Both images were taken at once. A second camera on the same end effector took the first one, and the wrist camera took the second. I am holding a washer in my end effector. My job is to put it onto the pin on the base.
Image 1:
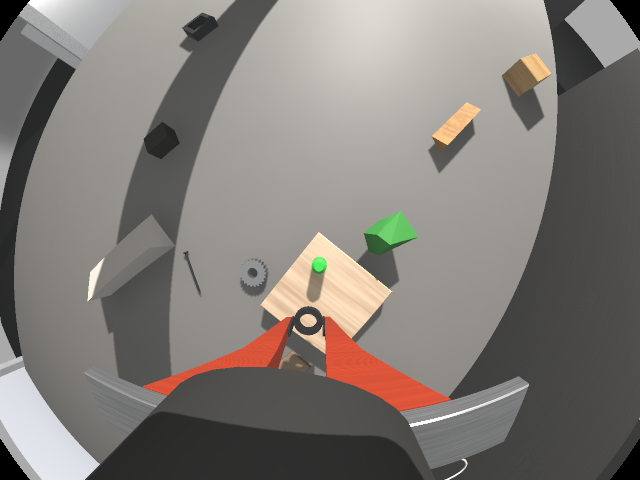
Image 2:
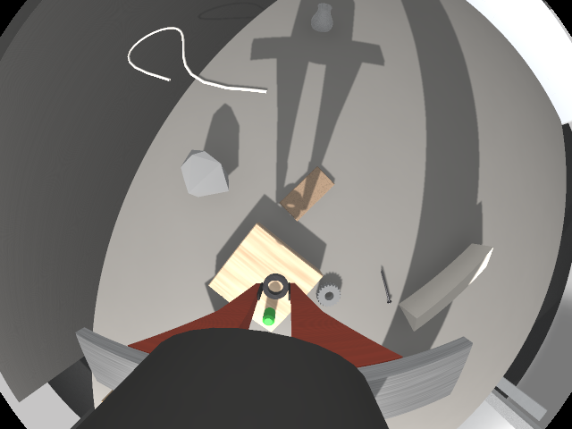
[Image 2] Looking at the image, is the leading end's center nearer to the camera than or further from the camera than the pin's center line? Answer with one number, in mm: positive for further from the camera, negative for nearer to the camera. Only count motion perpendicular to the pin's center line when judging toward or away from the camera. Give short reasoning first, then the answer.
Leading end at (275, 285), pin at (268, 321)
Gap along the axis ≈ 5.2 mm
Pushed straight on, it lands at (276, 282)
Its miss has a component of 39.7 px nearer to the camera
Scale that way ≈ 1.13 px/mm
Offset = 39.7 / 1.13 = 35.1 mm
Final answer: -35.1
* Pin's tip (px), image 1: (318, 266)
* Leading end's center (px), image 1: (308, 319)
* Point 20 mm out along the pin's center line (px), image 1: (318, 271)
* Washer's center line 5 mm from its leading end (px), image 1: (308, 321)
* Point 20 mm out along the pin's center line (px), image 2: (266, 334)
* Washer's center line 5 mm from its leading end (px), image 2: (275, 287)
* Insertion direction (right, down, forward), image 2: [0.00, 0.00, 1.00]
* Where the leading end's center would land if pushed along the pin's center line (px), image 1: (309, 316)
